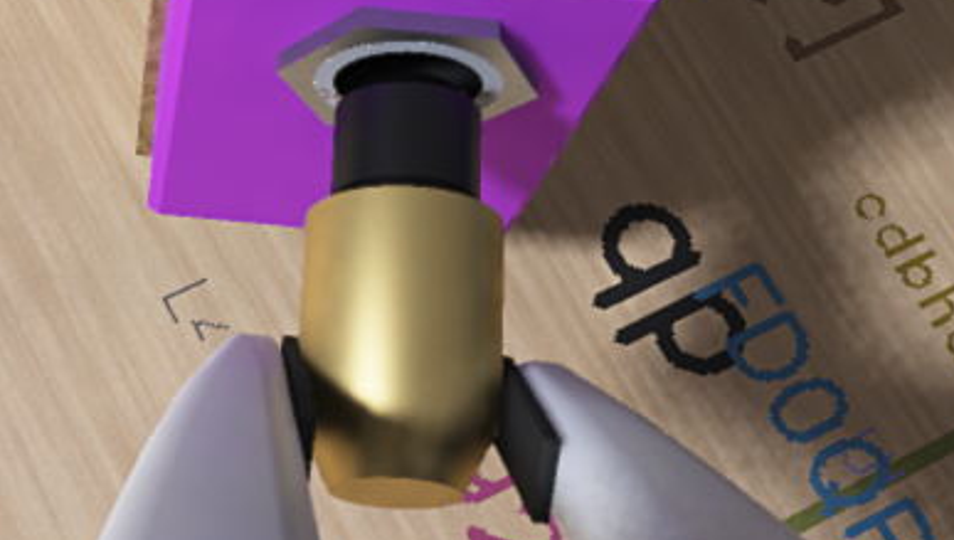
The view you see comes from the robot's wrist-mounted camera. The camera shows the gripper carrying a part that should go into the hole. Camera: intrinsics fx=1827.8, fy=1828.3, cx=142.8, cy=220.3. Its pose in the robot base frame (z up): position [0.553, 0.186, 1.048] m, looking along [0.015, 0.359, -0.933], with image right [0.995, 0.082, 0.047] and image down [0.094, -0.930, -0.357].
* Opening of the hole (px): [407, 84]
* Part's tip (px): [408, 94]
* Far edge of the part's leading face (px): [407, 115]
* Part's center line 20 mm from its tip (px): [401, 282]
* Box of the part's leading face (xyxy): [357, 72, 459, 115]
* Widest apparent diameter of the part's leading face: 102 px
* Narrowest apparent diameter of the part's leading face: 43 px
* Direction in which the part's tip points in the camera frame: [0.08, -0.93, 0.36]
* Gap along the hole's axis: 1.6 mm
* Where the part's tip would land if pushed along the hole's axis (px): [408, 79]
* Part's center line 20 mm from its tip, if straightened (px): [401, 282]
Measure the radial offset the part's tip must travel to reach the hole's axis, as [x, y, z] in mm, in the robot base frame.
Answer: [0.1, 0.0, -1.1]
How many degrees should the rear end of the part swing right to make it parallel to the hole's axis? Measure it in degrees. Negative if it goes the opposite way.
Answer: 0
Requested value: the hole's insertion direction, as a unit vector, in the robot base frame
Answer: [0.00, 1.00, 0.00]
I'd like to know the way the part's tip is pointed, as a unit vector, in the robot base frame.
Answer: [0.00, 1.00, 0.00]
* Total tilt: 0°
